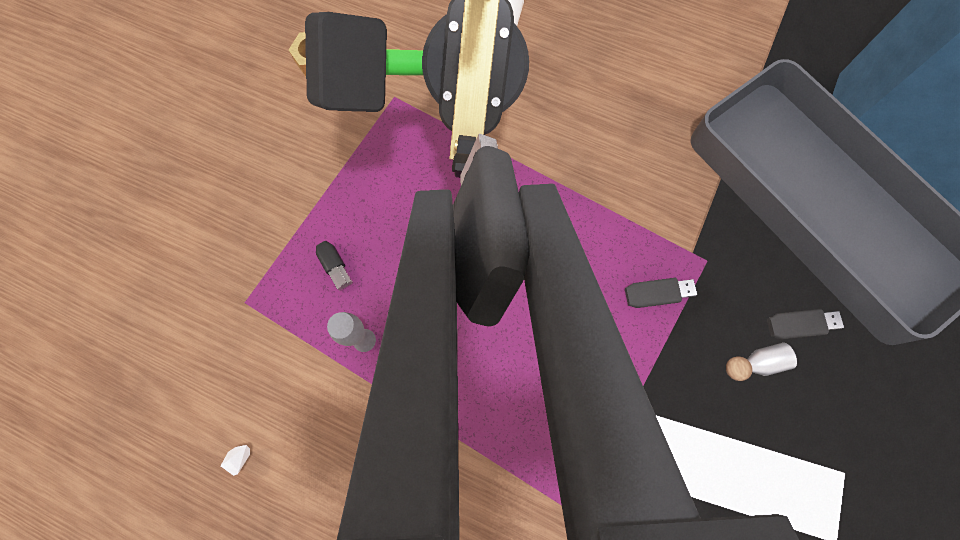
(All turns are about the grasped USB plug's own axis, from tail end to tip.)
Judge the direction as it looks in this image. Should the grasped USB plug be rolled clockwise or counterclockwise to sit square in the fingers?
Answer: counterclockwise

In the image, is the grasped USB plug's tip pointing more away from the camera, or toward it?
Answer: away
